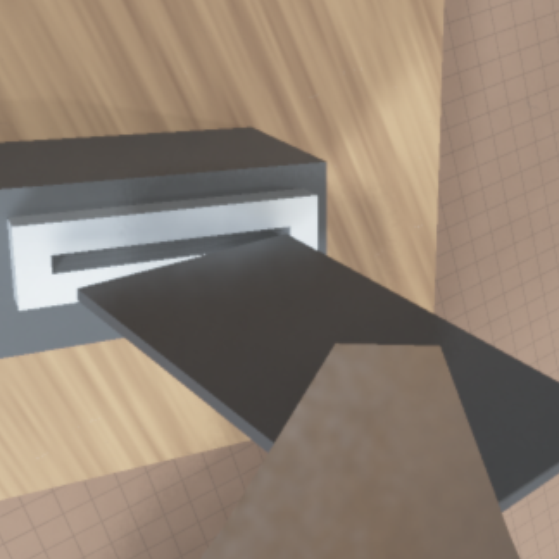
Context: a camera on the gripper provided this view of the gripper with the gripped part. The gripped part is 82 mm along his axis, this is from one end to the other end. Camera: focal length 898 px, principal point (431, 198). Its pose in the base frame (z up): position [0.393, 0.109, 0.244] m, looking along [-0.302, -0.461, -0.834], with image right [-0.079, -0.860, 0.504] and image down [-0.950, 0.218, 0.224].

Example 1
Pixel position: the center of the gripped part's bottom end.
(190, 263)

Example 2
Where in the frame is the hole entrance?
(178, 248)

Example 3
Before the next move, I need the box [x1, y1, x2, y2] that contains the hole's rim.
[50, 226, 290, 274]

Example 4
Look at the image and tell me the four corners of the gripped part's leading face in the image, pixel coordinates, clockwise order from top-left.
(75, 287), (286, 233), (285, 242), (76, 299)

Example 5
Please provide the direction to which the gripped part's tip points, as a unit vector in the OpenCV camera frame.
[-0.72, -0.32, 0.61]

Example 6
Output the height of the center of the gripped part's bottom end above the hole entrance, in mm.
8.4 mm

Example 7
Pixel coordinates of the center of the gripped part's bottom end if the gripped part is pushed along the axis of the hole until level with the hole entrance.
(178, 251)

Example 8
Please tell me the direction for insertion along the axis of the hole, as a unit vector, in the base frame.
[0.00, 0.00, -1.00]

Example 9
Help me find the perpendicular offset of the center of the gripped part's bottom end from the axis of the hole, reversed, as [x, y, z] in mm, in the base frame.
[0.4, 0.0, 0.0]

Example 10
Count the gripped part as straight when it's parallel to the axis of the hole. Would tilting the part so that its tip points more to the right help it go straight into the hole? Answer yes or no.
yes

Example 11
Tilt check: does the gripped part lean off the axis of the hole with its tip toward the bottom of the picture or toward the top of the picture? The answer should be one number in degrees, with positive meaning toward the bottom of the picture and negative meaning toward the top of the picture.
-8.5

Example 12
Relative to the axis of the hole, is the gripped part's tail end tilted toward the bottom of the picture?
Yes

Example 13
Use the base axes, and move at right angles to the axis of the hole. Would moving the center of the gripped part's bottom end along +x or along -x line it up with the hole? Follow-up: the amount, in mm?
+x, 0.4 mm

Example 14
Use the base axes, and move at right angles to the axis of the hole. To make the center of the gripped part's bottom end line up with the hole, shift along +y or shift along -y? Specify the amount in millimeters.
0.0 mm

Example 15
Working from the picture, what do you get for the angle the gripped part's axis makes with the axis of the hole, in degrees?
18.8°
